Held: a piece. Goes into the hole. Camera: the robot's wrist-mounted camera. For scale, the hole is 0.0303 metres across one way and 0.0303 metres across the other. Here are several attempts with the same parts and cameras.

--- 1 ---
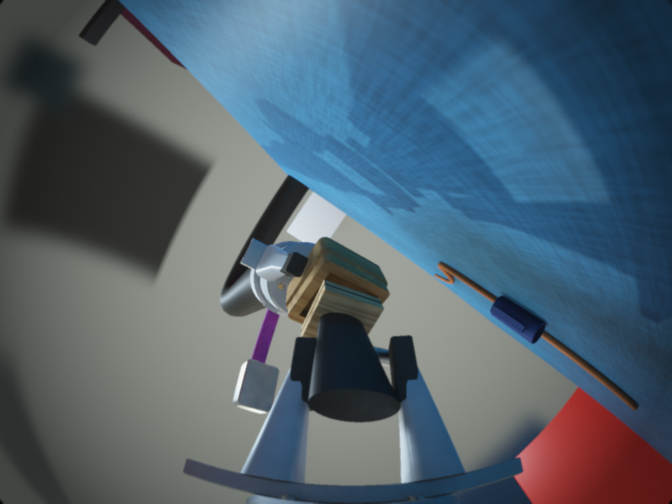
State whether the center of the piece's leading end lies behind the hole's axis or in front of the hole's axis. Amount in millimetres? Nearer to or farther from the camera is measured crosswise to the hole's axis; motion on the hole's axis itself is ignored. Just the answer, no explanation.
in front, 0.1 mm
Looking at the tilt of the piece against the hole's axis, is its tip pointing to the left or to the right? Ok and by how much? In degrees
0 deg
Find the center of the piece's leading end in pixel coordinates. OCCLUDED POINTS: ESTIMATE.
(339, 312)
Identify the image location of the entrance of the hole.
(338, 306)
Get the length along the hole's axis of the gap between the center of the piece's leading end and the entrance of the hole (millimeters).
4.8 mm

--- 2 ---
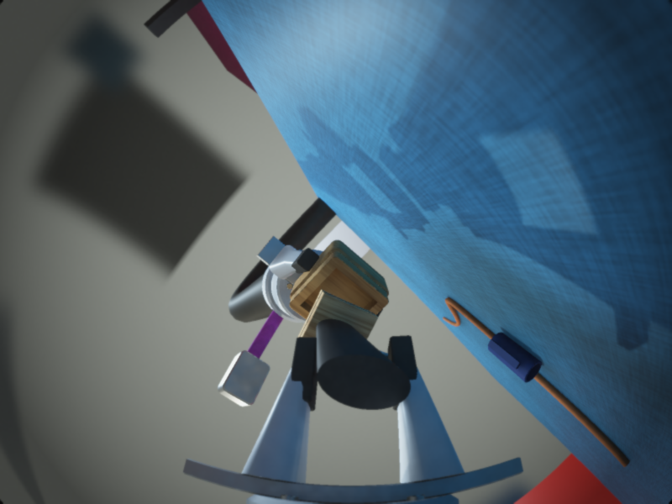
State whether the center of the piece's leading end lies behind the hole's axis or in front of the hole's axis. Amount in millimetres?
behind, 6.2 mm
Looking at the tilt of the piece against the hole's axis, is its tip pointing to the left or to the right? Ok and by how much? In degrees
left, 12 deg
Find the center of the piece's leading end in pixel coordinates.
(334, 326)
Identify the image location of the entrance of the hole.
(338, 304)
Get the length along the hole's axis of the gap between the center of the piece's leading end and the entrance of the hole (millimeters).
12.3 mm

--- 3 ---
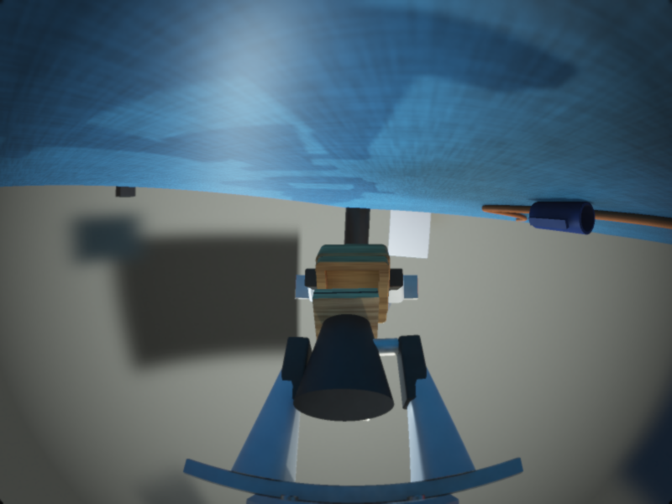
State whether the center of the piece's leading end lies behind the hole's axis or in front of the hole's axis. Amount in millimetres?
in front, 0.1 mm
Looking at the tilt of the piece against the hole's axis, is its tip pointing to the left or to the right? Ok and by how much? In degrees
left, 3 deg
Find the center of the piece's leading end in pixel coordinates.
(346, 313)
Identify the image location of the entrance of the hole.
(352, 294)
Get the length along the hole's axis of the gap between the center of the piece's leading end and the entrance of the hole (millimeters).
19.5 mm

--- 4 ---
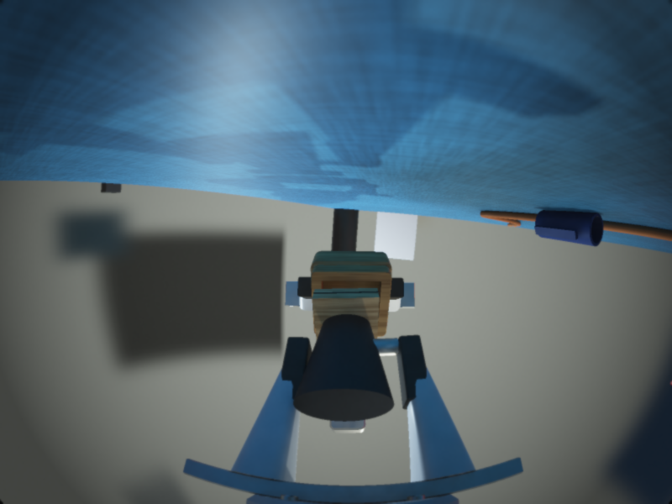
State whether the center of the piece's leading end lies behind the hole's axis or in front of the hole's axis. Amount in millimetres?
0.0 mm
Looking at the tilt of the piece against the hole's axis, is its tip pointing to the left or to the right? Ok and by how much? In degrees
0 deg
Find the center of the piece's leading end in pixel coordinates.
(346, 313)
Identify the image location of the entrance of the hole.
(350, 307)
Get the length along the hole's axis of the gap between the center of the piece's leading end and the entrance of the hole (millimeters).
5.9 mm

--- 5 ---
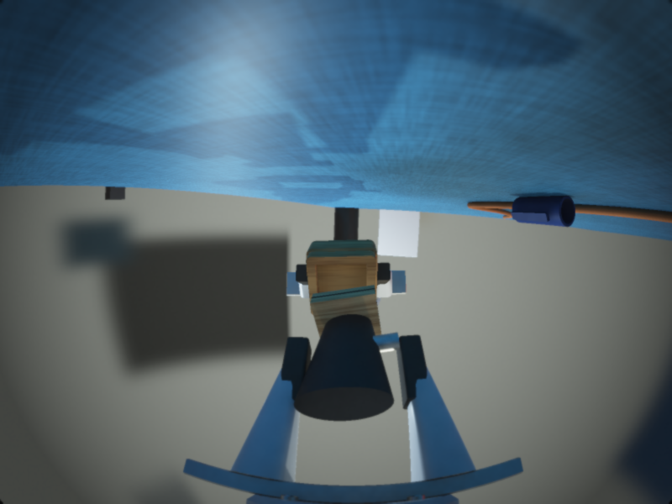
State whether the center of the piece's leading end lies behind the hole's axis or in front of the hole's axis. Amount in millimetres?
behind, 0.5 mm
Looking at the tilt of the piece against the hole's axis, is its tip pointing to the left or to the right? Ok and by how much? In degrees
right, 1 deg
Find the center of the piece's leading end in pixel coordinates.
(348, 313)
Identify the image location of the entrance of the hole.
(341, 288)
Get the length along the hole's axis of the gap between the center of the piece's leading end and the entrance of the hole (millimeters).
26.5 mm

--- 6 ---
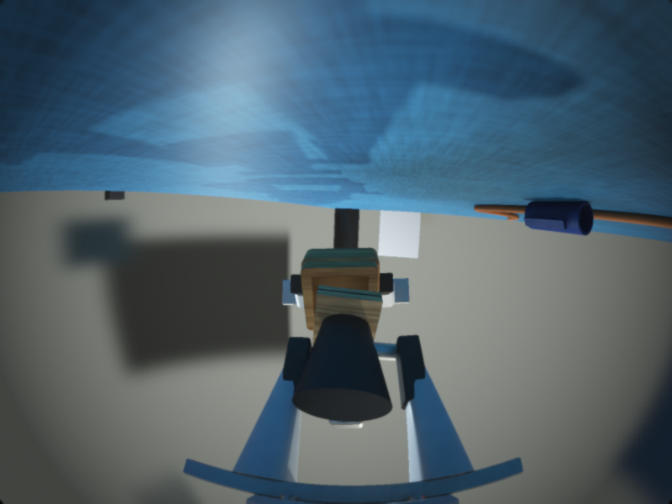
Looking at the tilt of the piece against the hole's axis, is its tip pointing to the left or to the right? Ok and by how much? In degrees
0 deg
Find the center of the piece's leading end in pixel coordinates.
(346, 313)
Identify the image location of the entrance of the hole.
(340, 301)
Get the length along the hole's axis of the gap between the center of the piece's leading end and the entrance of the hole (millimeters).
10.9 mm

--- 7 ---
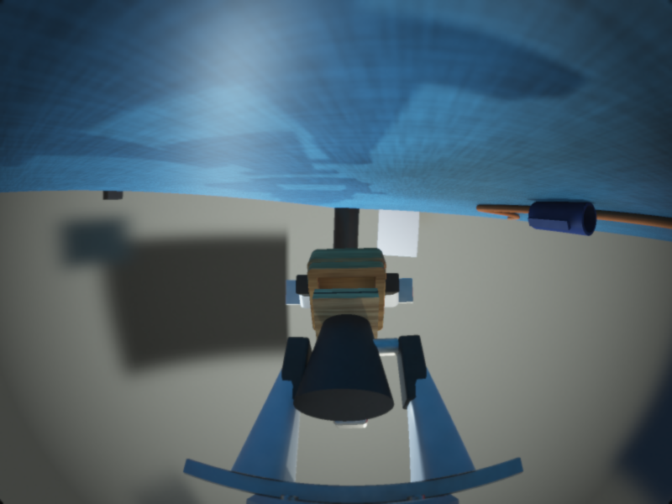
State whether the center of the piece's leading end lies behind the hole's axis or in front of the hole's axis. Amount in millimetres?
0.0 mm
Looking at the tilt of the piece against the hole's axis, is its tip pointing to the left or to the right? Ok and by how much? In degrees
0 deg
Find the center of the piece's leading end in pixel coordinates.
(346, 313)
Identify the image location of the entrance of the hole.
(347, 302)
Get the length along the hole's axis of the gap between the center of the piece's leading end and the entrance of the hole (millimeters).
10.5 mm

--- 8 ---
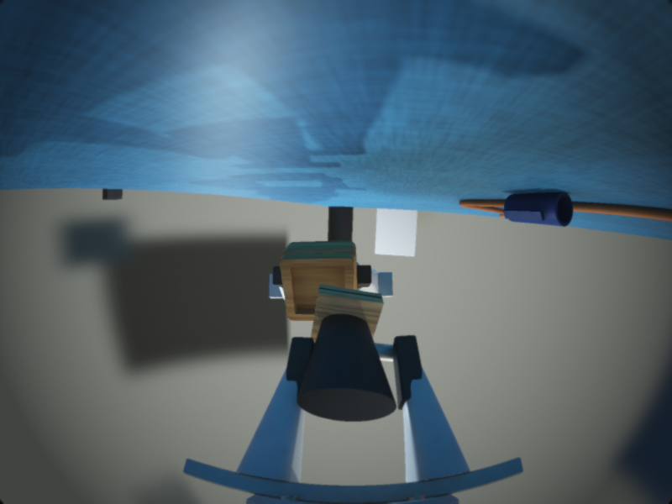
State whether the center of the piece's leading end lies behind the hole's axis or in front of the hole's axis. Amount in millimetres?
behind, 0.2 mm
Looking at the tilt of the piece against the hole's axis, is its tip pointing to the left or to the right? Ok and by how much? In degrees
left, 2 deg
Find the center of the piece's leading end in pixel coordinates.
(344, 313)
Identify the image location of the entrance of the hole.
(318, 292)
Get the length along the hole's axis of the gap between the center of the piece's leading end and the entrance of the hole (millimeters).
17.2 mm
